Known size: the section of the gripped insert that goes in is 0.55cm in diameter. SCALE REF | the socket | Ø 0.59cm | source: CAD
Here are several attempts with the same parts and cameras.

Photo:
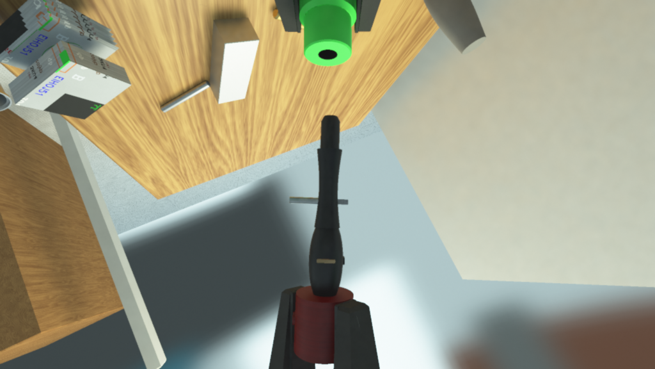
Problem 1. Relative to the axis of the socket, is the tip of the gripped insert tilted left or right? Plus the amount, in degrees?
right, 2°

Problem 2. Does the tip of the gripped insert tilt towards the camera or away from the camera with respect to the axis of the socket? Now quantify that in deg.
towards, 2°
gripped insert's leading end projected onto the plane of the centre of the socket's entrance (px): [330, 48]

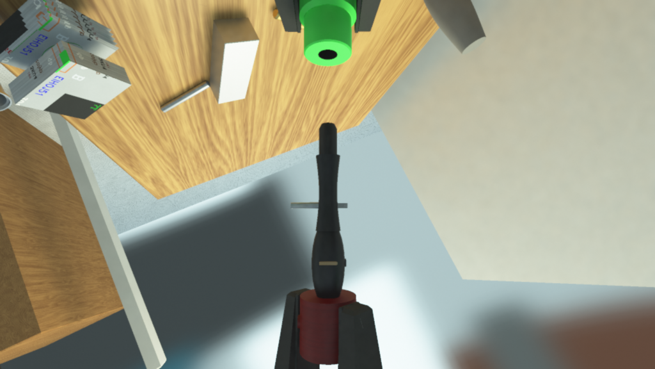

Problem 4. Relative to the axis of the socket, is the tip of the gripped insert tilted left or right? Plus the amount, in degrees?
0°

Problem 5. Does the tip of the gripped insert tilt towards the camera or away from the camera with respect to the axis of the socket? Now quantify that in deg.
0°
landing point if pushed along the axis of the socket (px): [327, 54]

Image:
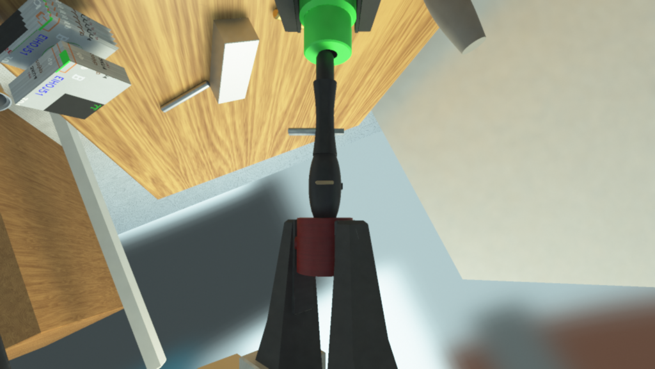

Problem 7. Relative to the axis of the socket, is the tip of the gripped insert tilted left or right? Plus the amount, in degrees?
0°

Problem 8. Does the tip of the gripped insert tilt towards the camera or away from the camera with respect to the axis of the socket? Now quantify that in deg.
0°
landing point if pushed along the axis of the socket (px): [325, 53]

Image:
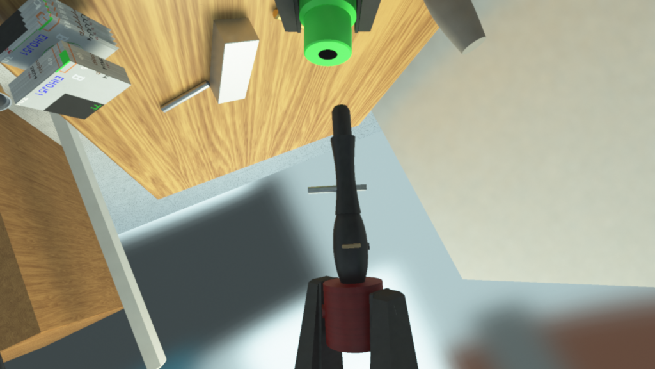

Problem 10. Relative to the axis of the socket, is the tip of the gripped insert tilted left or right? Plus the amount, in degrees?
left, 3°

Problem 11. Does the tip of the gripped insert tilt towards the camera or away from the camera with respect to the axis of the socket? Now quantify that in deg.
away, 3°
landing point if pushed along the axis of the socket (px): [340, 51]

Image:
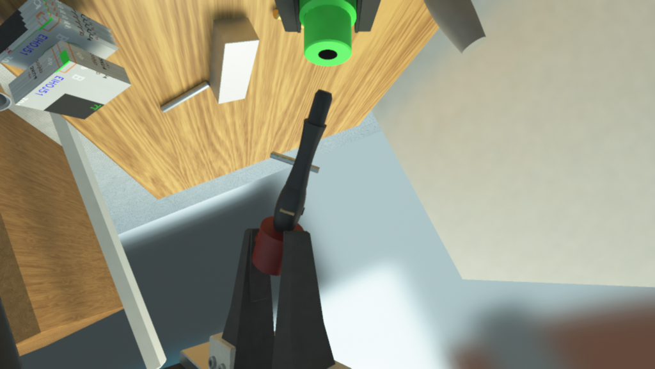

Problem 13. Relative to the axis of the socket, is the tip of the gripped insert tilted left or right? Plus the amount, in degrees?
right, 18°

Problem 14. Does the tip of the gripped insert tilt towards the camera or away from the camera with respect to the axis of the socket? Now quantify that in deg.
towards, 28°
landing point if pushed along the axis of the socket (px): [325, 51]

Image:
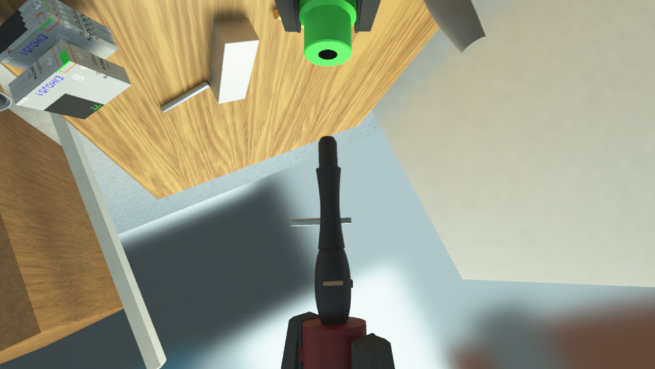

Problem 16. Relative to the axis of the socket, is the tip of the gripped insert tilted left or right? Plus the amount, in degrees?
left, 2°

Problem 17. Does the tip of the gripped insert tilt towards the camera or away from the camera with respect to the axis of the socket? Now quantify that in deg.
away, 9°
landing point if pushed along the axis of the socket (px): [327, 51]

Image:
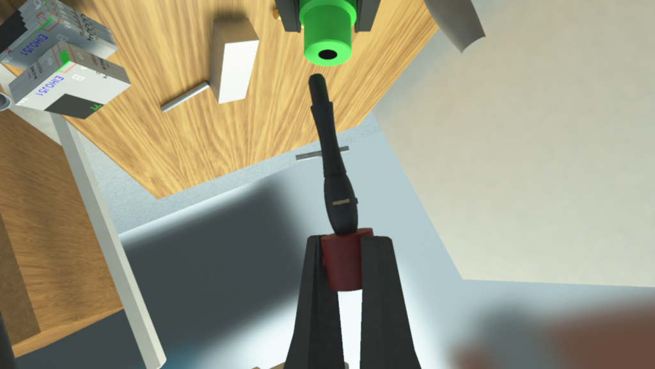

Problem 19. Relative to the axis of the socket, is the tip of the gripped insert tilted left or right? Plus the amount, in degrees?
left, 11°

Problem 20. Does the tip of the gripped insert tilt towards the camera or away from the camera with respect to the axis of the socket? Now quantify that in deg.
towards, 2°
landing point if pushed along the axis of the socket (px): [315, 58]

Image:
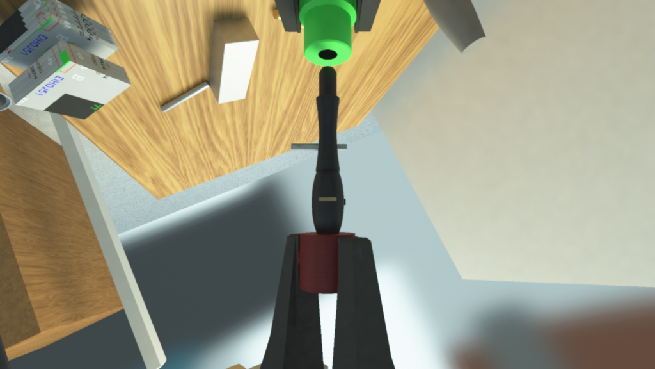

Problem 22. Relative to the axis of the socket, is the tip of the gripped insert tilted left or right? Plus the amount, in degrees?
0°

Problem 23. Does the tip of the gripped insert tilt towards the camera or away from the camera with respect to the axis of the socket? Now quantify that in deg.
0°
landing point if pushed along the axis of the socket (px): [327, 54]
